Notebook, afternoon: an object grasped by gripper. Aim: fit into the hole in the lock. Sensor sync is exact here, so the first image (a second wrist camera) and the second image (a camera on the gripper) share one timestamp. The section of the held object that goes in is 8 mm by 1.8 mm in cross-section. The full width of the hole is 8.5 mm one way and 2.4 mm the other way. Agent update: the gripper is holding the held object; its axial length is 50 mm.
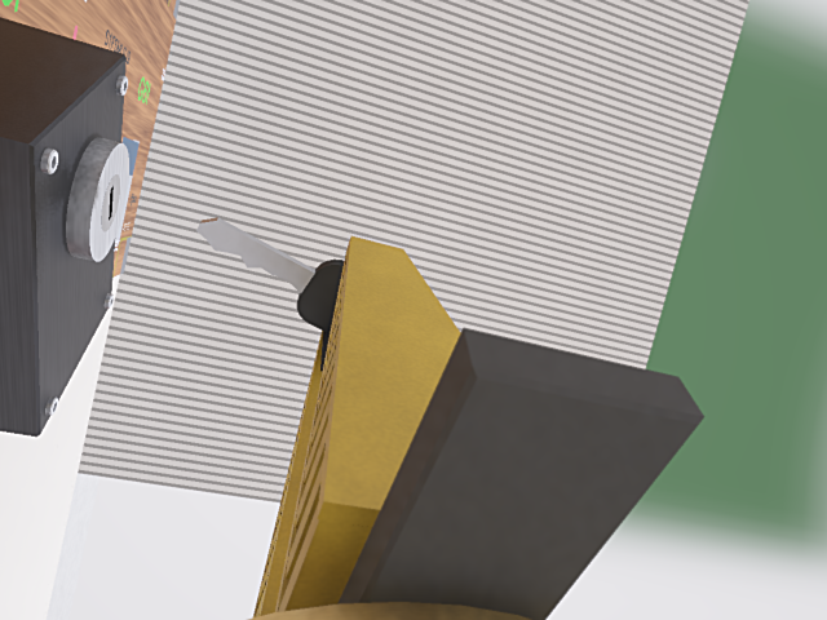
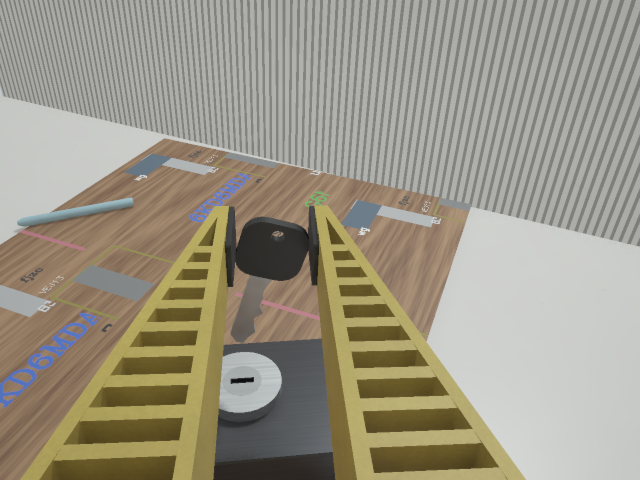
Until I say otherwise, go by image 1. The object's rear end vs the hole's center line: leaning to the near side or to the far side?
Far side
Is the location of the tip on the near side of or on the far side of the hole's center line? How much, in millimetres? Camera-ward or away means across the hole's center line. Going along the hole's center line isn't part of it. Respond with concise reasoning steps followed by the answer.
Image 1: tip at (199, 225), hole at (110, 203)
Image 2: tip at (239, 340), hole at (242, 380)
Let g be the gap along the axis, d the offset away from image 1's camera, and s the offset downward in image 1
s ≈ 0.1 mm
In image 1 it looks 19.7 mm out along the axis: 0.97 g + 0.23 d = 19.7
In image 2 it looks 0.0 mm across the axis (right is positive): 0.56 d + 0.83 s = 0.0
Solving: g = 20.3 mm, d = -0.1 mm
Final answer: 0.1 mm to the near side
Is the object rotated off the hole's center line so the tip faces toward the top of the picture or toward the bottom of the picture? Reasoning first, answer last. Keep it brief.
Tip at (199, 225)
30 mm back along its center line: (307, 282)
If it were straight, that would be at (320, 254)
The difference has a component of 30.2 px toward the bottom of the picture
At about 3.89 px/mm, that's 30.2 / 3.89 = 7.8 mm
Its rear end leans asin(7.8 / 30) = 15° that way, so its tip points toward the top of the picture
Final answer: Up
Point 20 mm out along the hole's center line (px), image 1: (197, 224)
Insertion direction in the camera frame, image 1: [-0.95, -0.22, -0.24]
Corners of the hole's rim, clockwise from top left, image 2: (230, 378), (253, 377), (254, 382), (230, 383)
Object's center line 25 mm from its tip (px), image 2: (259, 286)
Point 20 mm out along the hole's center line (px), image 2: (240, 340)
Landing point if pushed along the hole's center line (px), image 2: (242, 381)
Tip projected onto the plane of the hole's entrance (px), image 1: (110, 203)
